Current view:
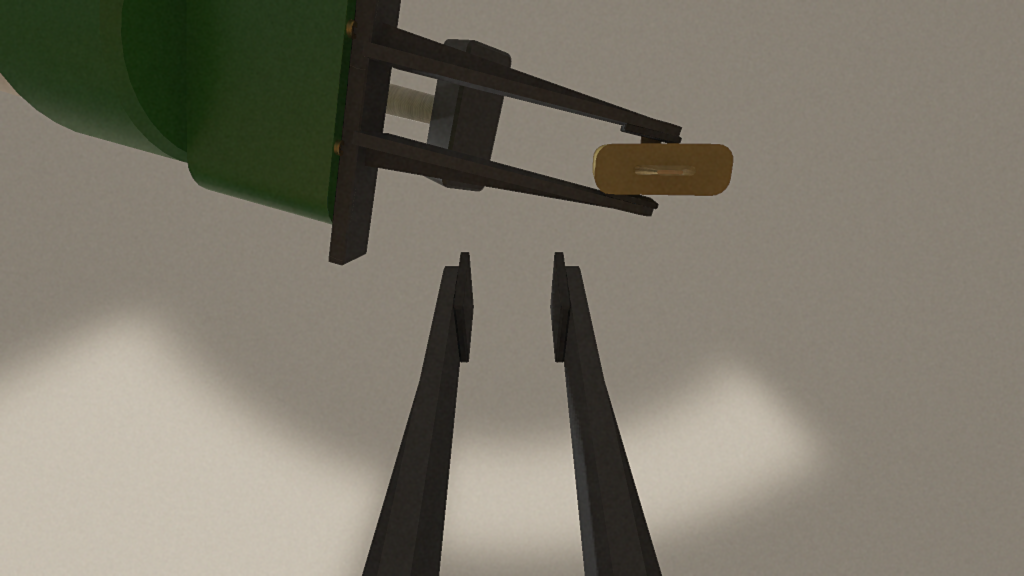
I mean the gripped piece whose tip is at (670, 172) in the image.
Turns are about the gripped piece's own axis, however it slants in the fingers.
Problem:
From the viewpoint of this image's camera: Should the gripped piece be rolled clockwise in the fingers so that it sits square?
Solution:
Yes
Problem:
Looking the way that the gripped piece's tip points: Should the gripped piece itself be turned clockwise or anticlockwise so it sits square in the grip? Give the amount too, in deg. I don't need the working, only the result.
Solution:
Anticlockwise, 13.6°
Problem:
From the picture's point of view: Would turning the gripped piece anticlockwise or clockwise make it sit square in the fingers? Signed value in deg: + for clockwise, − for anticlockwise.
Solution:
13.6
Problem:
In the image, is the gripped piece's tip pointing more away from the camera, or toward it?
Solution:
Toward
